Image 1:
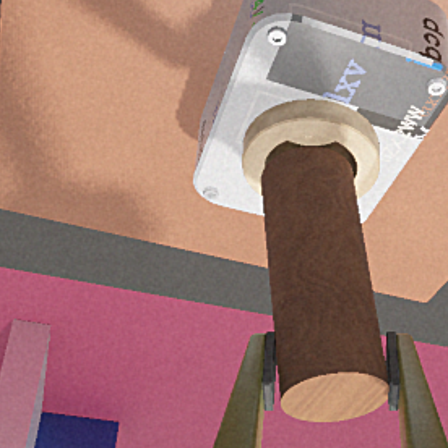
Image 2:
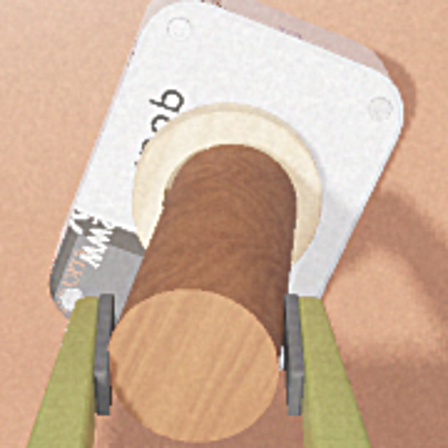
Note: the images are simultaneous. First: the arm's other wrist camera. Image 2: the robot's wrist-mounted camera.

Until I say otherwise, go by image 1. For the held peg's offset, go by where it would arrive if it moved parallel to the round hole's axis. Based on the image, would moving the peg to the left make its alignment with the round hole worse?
Yes

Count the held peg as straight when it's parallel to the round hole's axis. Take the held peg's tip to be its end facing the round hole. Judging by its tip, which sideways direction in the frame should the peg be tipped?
Right

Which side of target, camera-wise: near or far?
Far.

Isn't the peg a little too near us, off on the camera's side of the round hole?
No
